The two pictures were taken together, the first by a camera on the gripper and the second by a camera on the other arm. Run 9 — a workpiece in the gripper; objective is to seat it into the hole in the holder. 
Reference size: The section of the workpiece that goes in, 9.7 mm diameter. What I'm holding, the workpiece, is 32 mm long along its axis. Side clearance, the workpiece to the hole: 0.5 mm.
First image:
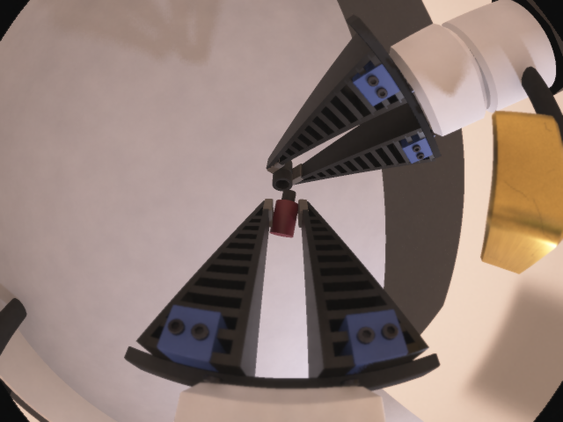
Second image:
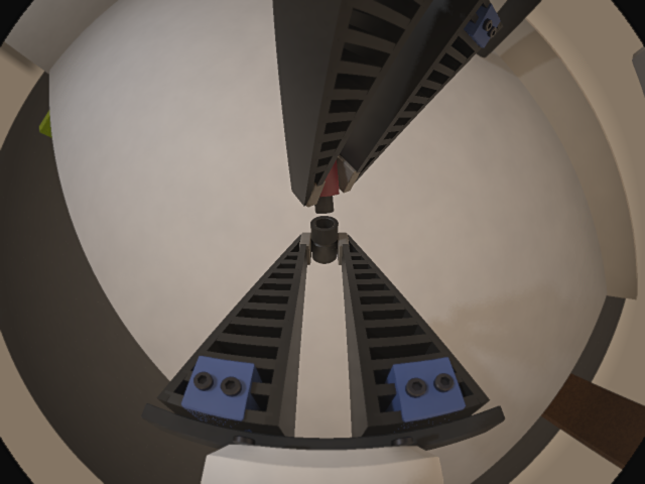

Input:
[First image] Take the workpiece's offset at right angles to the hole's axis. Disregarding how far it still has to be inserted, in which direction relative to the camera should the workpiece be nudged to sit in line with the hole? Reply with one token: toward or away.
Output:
away

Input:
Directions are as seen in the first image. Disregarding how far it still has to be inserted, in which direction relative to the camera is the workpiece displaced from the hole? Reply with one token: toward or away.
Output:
toward

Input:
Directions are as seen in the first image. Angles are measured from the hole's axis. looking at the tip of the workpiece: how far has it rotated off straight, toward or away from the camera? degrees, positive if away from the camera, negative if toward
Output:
-19°

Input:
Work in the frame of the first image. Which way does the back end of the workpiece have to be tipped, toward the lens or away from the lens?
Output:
Toward the lens

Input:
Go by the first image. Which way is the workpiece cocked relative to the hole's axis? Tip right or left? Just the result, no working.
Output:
Right
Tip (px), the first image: (289, 191)
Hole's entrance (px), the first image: (282, 184)
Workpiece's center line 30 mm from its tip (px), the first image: (281, 232)
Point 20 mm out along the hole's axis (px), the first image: (281, 205)
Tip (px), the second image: (324, 212)
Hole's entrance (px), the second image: (324, 222)
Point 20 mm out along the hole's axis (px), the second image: (324, 191)
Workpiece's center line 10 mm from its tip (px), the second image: (322, 193)
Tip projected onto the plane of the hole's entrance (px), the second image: (324, 231)
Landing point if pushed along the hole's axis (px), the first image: (289, 179)
